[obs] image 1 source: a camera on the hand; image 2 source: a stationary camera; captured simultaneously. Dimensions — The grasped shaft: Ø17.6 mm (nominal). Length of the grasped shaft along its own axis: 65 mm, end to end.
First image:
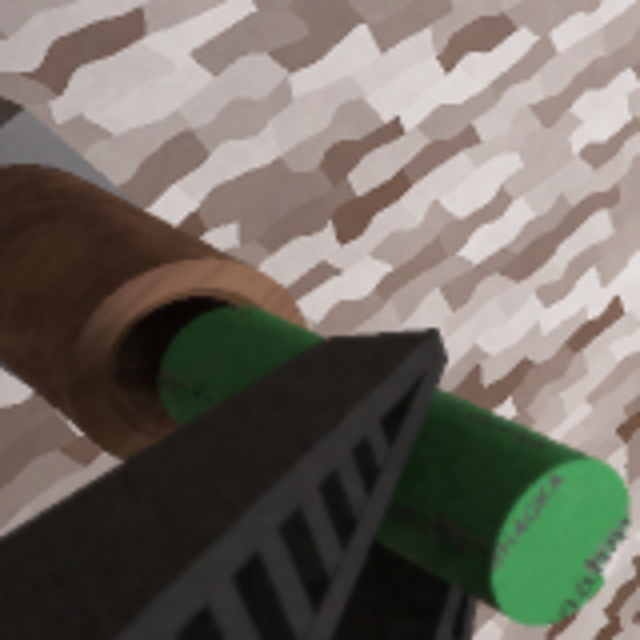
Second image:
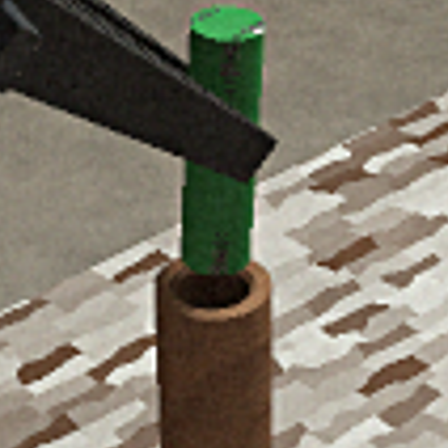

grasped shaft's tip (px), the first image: (231, 371)
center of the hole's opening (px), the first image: (198, 366)
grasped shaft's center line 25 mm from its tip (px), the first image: (341, 427)
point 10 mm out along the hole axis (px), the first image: (232, 389)
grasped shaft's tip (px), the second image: (215, 256)
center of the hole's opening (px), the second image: (212, 284)
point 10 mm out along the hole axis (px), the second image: (211, 251)
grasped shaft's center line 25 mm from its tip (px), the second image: (219, 170)
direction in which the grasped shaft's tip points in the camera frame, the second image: [-0.01, 0.84, 0.54]
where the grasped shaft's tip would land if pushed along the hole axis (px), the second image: (215, 280)
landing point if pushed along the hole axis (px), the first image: (206, 354)
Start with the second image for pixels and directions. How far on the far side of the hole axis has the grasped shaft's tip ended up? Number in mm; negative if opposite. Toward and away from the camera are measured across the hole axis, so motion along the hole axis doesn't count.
1.6
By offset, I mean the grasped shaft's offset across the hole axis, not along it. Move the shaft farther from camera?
No
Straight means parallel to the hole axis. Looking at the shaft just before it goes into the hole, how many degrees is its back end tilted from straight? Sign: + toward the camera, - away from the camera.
-2°
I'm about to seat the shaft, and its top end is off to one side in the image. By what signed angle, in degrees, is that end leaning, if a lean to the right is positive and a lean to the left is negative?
3°
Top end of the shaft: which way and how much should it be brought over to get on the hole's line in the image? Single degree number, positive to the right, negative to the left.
-3°
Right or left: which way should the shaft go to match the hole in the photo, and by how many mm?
Left, 0.8 mm
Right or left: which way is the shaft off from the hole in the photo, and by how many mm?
Right, 0.8 mm
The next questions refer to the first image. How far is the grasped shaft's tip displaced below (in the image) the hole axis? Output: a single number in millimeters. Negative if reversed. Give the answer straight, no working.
-1.2
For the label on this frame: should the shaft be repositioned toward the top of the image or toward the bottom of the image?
Bottom
